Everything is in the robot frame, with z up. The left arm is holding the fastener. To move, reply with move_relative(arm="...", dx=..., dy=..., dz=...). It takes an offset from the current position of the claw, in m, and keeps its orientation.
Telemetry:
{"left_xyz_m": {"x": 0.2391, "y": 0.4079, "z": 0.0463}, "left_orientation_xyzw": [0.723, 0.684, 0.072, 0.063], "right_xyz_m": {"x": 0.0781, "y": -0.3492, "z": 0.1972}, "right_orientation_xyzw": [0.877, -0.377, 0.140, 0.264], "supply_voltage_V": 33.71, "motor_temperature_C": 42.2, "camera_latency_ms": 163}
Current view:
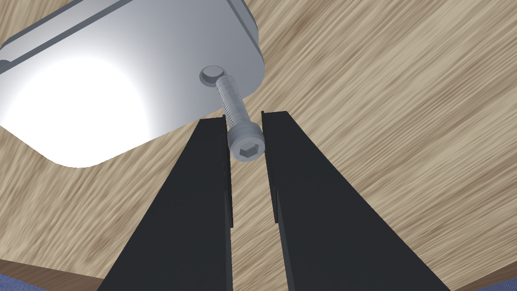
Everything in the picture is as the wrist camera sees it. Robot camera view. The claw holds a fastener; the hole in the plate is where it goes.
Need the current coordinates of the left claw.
{"x": 0.2391, "y": 0.4079, "z": 0.0463}
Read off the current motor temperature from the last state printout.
42.2 C
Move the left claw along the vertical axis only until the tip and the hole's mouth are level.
move_relative(arm="left", dx=0.0000, dy=0.0000, dz=-0.0040)
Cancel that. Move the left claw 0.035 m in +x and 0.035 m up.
move_relative(arm="left", dx=0.0350, dy=0.0000, dz=0.0350)
